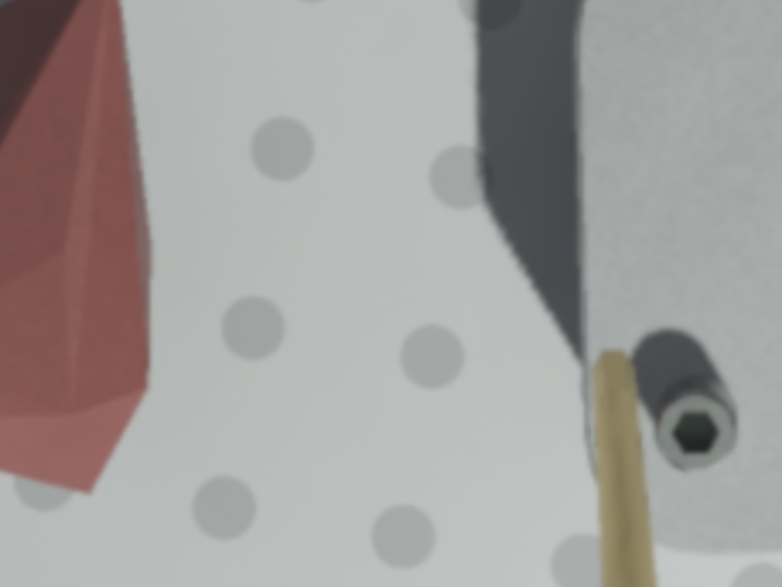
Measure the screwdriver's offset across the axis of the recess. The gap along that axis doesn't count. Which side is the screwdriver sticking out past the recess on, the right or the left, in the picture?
left
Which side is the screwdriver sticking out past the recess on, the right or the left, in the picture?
left
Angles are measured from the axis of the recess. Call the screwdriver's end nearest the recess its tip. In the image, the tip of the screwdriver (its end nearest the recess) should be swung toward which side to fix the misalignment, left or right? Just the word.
right
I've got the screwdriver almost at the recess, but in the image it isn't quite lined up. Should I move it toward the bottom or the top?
bottom
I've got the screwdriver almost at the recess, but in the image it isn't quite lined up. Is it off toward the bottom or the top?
top
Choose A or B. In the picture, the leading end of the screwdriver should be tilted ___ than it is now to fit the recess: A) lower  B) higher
A
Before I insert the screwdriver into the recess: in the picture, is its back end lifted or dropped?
Dropped
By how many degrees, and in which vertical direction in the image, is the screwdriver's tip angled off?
4° up
